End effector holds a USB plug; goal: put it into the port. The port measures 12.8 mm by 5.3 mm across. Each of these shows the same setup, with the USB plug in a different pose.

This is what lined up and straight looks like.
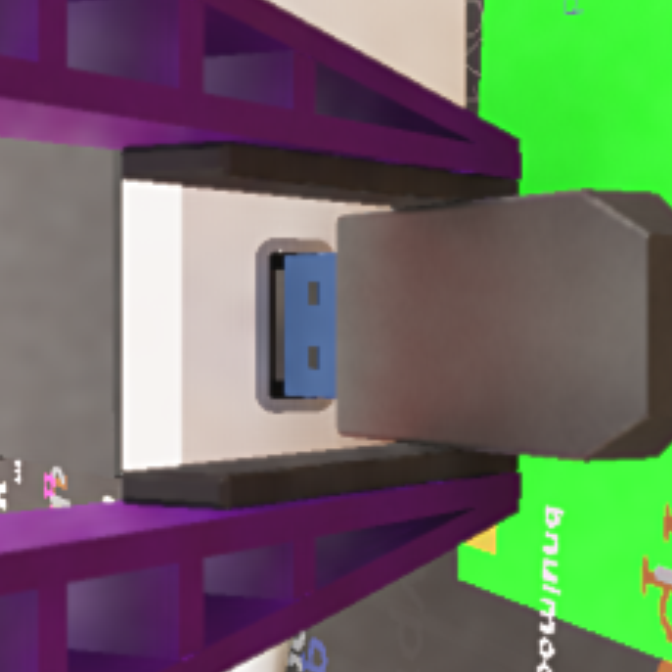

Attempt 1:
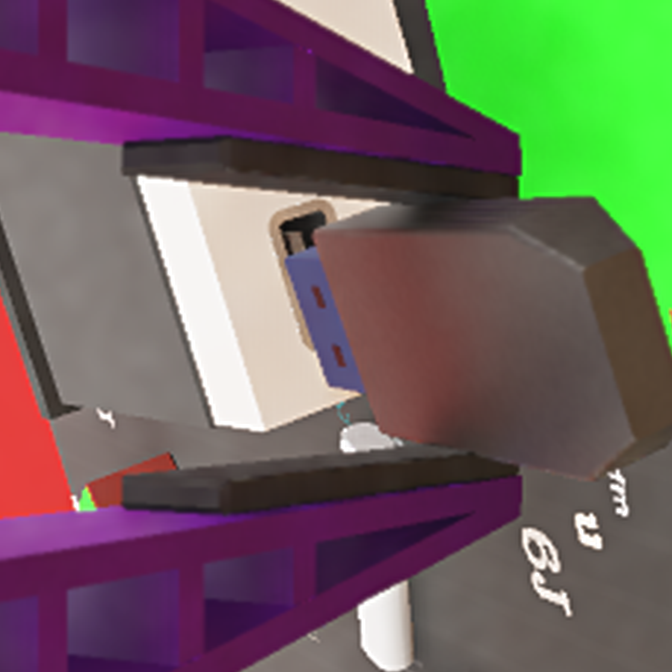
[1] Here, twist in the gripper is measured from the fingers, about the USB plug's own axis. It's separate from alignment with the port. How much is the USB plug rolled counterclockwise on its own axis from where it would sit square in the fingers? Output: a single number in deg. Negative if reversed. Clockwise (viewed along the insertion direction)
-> 20.9
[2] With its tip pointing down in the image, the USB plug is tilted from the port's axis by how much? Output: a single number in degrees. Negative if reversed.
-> -1.3
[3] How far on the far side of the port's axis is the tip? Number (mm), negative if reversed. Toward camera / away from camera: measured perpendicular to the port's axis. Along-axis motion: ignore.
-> -12
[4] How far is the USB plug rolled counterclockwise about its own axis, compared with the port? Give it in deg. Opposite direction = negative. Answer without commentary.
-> 2.4
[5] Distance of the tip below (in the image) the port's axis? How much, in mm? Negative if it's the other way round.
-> 4
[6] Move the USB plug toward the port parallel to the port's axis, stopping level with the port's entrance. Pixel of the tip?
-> (208, 311)

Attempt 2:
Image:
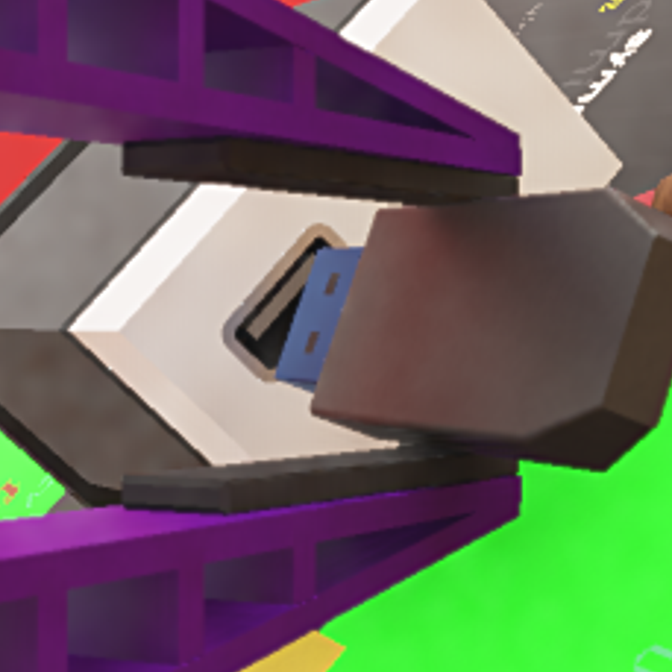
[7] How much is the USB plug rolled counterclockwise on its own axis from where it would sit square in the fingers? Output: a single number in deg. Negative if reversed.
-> -20.1
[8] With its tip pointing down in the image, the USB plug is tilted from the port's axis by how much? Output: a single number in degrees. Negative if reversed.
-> -0.5
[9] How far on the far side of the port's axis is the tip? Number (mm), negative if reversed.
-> -3
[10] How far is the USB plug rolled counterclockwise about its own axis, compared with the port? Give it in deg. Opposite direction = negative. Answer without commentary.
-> 22.7
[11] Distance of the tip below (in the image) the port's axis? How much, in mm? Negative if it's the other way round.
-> 2
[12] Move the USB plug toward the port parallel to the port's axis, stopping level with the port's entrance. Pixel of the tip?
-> (265, 321)
